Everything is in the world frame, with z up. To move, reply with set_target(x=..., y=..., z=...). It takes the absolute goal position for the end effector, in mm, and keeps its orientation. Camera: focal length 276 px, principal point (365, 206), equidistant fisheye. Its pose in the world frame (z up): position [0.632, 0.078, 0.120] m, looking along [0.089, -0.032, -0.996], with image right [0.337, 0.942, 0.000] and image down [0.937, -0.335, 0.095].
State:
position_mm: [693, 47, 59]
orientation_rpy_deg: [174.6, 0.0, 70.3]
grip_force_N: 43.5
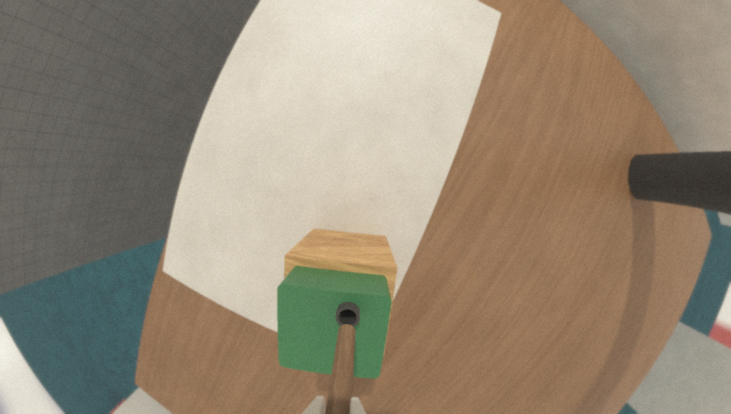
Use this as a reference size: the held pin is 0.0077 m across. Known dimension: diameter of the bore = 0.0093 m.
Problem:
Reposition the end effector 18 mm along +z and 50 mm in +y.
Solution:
set_target(x=693, y=97, z=77)

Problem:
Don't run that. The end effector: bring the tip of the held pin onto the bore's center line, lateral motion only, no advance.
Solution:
set_target(x=692, y=47, z=59)
